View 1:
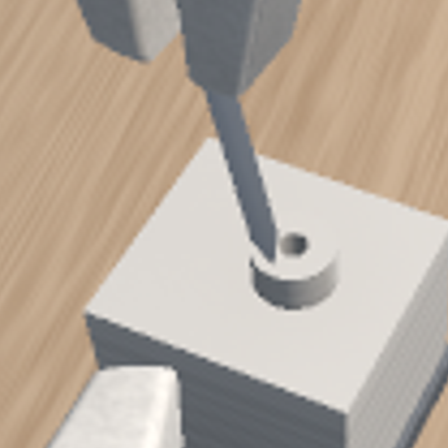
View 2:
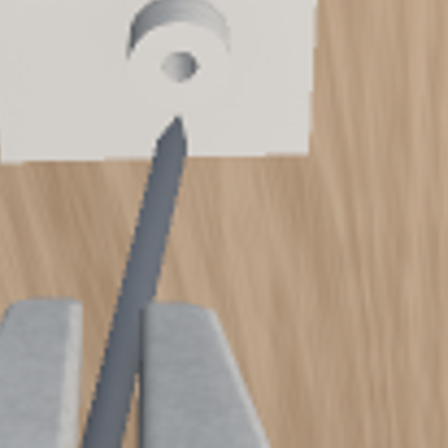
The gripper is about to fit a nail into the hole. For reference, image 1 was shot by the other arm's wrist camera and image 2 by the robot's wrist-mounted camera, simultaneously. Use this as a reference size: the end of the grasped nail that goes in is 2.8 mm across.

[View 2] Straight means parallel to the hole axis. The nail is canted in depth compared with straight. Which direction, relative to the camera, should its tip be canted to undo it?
Away from the camera

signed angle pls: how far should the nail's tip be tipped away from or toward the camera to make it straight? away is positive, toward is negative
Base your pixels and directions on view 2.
+2°

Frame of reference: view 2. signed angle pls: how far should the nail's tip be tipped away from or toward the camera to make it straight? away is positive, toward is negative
+2°

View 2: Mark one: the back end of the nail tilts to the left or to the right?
left

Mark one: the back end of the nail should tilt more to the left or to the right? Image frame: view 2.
right

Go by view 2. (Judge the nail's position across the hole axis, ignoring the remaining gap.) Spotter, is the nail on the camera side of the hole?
No
